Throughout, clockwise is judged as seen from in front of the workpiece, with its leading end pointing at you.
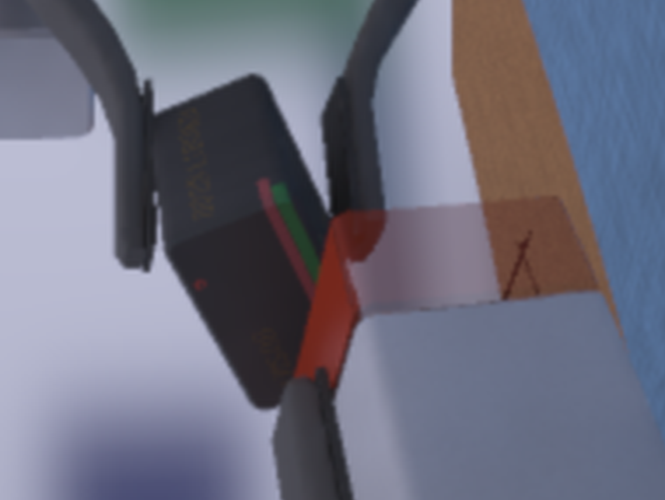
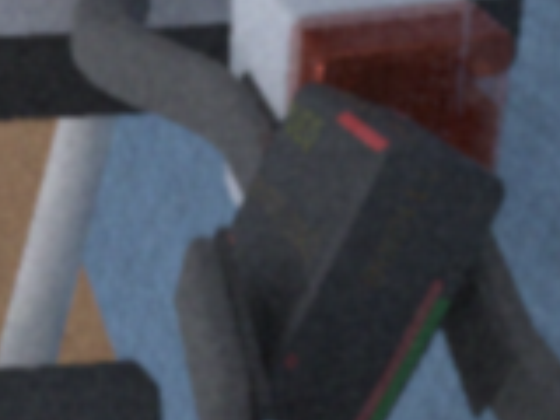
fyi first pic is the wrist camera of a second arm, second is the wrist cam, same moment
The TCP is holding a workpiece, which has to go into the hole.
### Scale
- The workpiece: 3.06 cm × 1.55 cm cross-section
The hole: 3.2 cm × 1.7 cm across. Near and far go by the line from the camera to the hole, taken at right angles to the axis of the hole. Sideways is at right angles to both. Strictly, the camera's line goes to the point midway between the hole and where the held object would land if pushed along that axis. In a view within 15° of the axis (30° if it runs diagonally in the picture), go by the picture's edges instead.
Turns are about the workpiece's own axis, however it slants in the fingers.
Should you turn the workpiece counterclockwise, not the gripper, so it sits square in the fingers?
No
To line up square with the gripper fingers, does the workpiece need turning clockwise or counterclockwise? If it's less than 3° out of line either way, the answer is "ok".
Clockwise
